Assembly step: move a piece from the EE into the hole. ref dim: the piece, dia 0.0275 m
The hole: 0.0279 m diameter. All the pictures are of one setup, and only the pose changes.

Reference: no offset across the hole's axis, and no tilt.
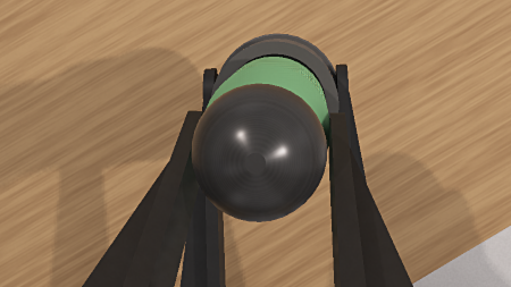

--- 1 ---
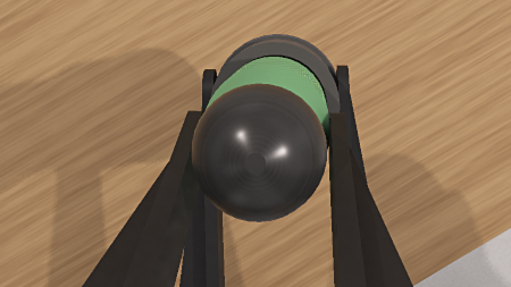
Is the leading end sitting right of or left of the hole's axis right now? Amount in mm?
left, 0.2 mm
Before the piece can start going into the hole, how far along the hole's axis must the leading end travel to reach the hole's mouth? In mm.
Can't tell exactly when looking along the axis: about 0 to 24 mm. A side view would settle it.

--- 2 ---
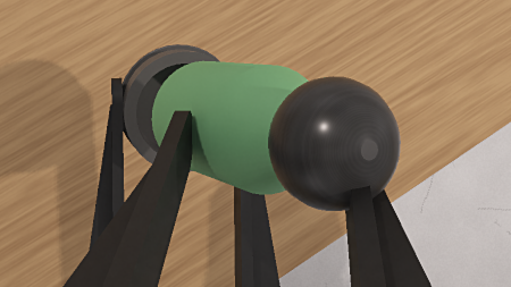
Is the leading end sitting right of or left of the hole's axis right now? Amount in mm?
right, 1.7 mm
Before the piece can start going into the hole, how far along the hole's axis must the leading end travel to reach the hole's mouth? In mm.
Can't tell exactly when looking along the axis: about 25 to 52 mm. A side view would settle it.

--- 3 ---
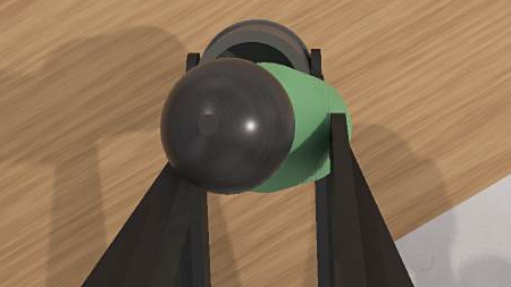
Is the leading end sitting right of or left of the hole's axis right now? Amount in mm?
right, 14.0 mm
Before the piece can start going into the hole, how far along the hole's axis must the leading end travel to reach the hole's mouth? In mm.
Can't tell exactly when looking along the axis: about 21 to 48 mm. A side view would settle it.

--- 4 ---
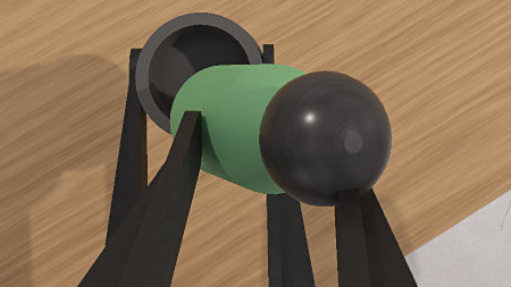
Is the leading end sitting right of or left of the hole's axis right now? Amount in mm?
right, 6.7 mm
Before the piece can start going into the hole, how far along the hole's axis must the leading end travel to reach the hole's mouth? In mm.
Can't tell exactly when looking along the axis: about 6 to 30 mm. A side view would settle it.
